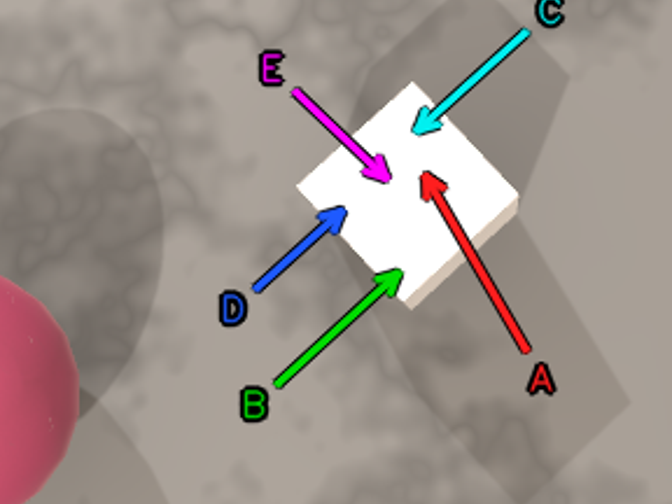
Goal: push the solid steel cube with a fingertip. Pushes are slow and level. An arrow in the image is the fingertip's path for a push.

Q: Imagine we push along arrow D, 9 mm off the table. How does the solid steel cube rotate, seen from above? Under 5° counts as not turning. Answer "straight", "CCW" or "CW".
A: CW
